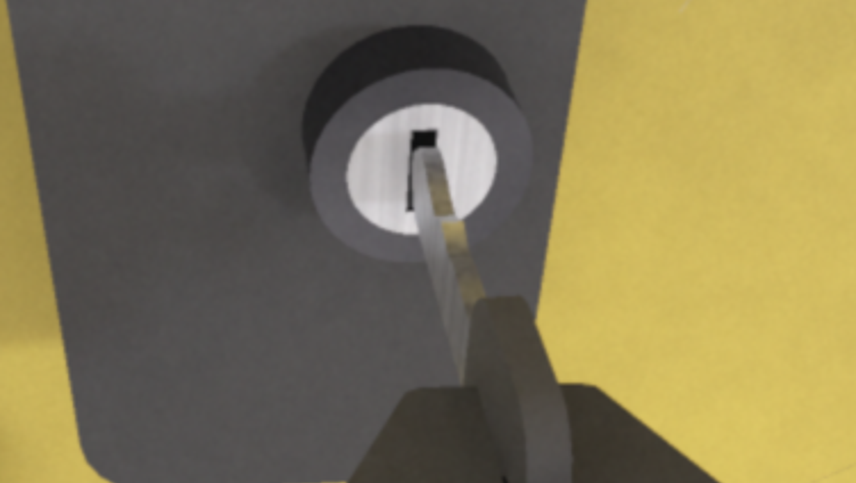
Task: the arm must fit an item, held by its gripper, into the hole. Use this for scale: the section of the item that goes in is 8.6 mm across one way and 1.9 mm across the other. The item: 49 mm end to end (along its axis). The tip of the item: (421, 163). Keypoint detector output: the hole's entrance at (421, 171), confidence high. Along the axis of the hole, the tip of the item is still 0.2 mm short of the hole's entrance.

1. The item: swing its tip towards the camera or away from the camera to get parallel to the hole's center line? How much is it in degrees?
0 degrees

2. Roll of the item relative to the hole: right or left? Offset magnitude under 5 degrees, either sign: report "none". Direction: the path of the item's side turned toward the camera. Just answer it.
none

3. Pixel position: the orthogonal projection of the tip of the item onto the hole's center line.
(421, 172)

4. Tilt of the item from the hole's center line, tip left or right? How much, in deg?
0 degrees

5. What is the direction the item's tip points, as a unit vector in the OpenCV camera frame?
[-0.06, -0.64, 0.77]

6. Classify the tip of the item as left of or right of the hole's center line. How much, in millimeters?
Right, 0.3 mm

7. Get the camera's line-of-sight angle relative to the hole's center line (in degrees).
33 degrees

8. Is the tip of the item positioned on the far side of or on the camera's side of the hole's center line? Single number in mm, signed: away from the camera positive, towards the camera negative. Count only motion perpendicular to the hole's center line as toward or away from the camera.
-0.9

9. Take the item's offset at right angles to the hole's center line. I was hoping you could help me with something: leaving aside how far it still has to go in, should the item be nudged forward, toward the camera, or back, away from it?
back

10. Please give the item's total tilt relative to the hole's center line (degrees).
0 degrees
